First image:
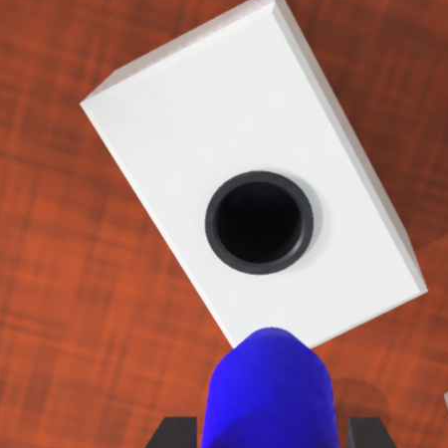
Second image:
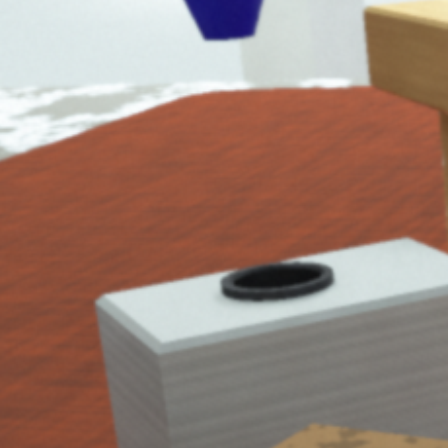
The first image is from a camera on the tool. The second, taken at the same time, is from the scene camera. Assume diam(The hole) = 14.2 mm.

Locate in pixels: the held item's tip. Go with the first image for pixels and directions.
[271, 354]
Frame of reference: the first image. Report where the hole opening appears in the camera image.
[259, 225]
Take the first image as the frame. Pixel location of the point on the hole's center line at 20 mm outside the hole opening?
[254, 276]
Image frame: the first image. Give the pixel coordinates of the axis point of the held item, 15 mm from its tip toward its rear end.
[270, 426]
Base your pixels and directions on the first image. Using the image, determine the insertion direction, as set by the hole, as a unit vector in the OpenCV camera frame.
[-0.07, -0.29, 0.96]
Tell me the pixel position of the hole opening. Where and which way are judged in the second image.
[276, 276]
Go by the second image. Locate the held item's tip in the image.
[229, 37]
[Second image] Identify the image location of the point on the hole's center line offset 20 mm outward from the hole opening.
[262, 150]
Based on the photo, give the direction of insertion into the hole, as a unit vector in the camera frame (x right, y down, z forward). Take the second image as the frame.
[0.07, 0.93, 0.35]
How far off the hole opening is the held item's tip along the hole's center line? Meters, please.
0.0377 m
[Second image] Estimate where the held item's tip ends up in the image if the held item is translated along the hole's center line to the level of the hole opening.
[259, 281]
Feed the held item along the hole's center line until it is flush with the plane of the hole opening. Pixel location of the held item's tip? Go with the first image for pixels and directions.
[275, 239]
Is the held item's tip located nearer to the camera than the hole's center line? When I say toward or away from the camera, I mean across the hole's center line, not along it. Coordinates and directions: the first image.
no
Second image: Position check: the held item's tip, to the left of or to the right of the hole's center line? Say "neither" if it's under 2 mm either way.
left
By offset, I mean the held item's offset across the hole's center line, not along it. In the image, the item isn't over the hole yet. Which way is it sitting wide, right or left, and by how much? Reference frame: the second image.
Left, 2.9 mm
